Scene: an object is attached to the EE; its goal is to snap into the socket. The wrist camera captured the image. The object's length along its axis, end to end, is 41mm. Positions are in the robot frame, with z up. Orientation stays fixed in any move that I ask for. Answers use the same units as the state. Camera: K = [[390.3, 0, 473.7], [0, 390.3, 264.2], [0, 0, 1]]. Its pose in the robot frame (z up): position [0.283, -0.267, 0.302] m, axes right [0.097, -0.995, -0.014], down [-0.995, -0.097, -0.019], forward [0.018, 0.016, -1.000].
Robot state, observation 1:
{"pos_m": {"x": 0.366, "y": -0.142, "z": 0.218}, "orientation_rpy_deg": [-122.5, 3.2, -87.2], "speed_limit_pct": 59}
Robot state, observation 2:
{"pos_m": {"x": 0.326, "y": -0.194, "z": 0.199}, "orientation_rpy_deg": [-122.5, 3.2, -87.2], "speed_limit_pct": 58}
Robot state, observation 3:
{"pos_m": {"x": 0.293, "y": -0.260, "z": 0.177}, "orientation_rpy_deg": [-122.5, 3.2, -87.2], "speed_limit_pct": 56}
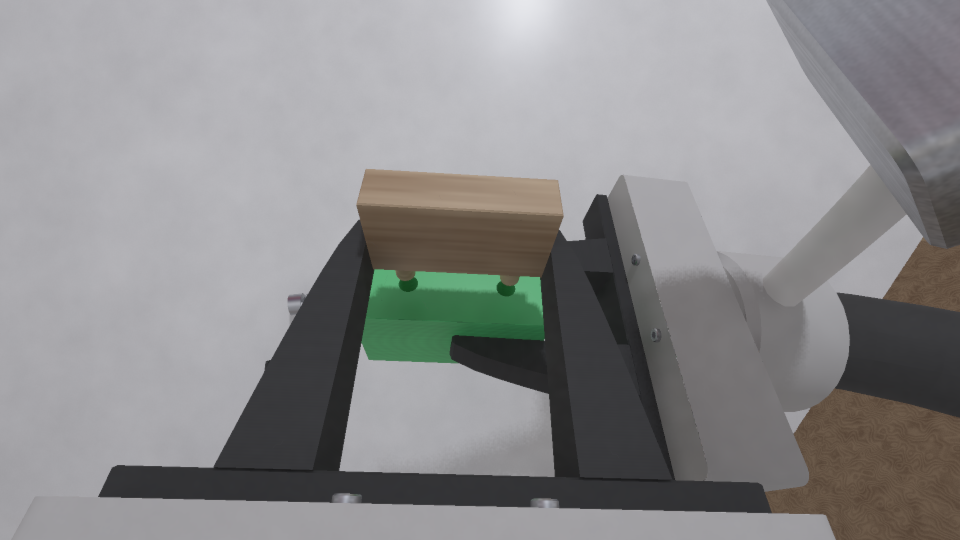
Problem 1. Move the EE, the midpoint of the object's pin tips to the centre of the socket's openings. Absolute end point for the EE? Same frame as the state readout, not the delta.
{"x": 0.289, "y": -0.260, "z": 0.169}
